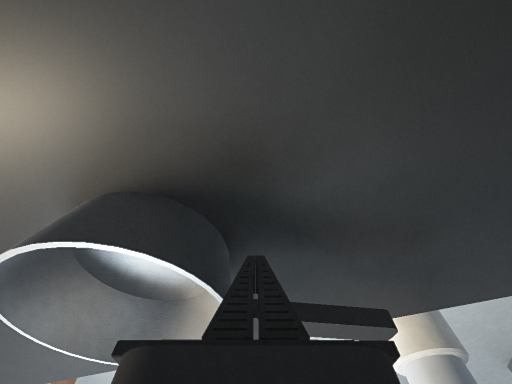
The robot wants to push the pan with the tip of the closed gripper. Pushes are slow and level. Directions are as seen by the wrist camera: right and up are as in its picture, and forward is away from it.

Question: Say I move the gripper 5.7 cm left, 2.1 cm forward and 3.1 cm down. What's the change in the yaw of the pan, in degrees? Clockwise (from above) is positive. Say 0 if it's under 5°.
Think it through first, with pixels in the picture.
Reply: The push goes from (255, 257) to (173, 293).
In the picture, it goes mostly left.
The center of mass is at (151, 276). Projected to the push's height, it's at (138, 305).
The push's line passes through the center of mass.
Pushing left, through the center of mass, slides it with almost no turn.
Answer: 0

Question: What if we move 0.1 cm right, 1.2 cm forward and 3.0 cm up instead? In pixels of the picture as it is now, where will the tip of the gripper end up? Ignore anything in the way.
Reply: (257, 205)

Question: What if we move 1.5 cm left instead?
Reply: (230, 257)

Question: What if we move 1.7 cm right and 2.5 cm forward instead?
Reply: (280, 247)

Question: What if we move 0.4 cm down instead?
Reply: (255, 264)
